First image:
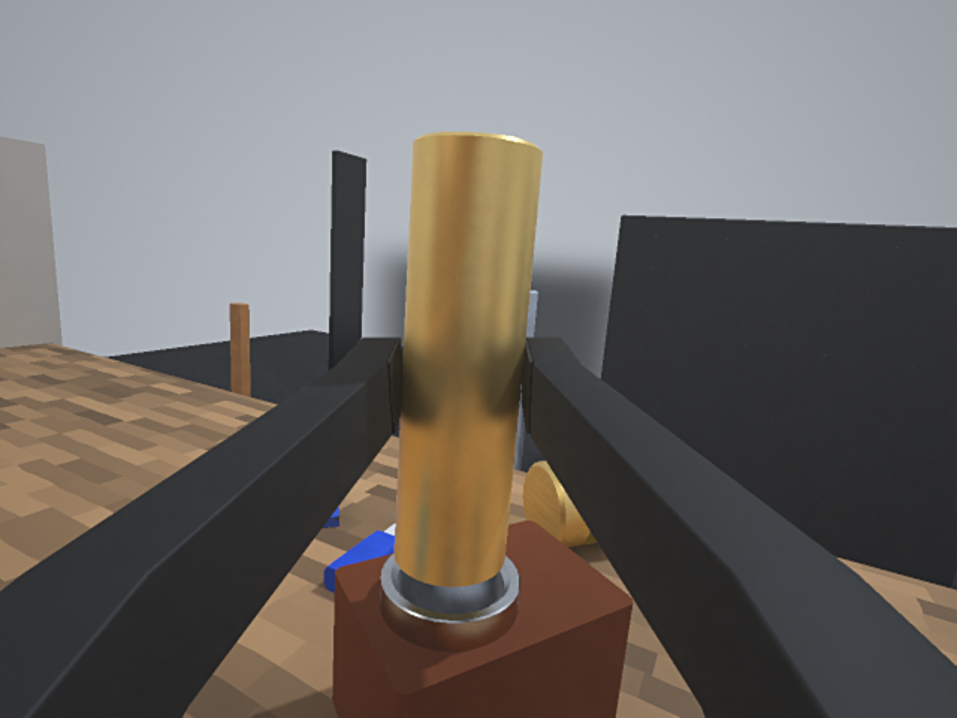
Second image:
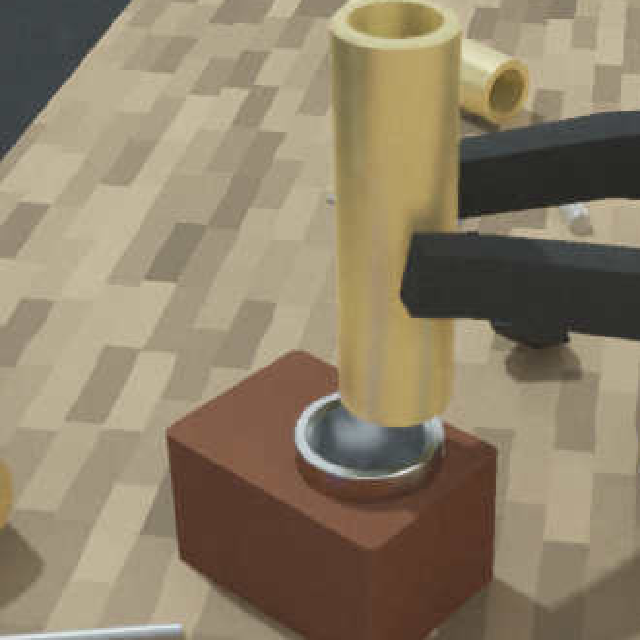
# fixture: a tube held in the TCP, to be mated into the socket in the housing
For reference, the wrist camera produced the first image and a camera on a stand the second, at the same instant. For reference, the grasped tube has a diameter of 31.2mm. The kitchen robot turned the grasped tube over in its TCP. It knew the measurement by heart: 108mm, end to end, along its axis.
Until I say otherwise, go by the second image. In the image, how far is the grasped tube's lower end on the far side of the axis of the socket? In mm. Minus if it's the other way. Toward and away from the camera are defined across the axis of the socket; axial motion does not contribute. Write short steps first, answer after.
The second image: bottom at (396, 392), socket at (369, 430)
The first image: bottom at (449, 552), socket at (451, 573)
Let g be the gap along the axis, d the offset away from the second image's camera, and s the offset to the right in the second image
s ≈ 7.6 mm
In the second image it looks 10.4 mm out along the axis: 0.79 g + 0.61 d - 0.01 s = 10.4
In the first image it looks -0.8 mm across the axis (right is positive): 0.95 d - 0.31 s = -0.8
Solving: g = 12.0 mm, d = 1.6 mm
So: 1.6
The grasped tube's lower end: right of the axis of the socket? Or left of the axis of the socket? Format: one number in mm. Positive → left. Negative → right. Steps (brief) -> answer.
Bottom at (396, 392), socket at (369, 430)
Gap along the axis ≈ 11.9 mm
Pushed straight in, it lands at (396, 426)
Its miss has a component of 27.2 px right
Scale that way ≈ 3.59 px/mm
Offset = 27.2 / 3.59 = 7.6 mm
So: -7.6
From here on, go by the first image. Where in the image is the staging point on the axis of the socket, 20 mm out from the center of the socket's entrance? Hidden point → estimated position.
(455, 512)
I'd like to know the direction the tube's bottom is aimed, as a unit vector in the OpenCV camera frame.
[-0.07, 0.98, 0.20]
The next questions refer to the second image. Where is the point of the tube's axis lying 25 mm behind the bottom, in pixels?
(396, 316)
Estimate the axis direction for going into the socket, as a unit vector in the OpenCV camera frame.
[-0.02, 0.83, 0.56]
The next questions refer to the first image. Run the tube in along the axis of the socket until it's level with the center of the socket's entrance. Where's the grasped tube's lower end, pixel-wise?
(447, 589)
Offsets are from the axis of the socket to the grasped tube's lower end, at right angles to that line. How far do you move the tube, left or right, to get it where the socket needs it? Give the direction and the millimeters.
0.8 mm right
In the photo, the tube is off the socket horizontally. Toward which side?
The left side
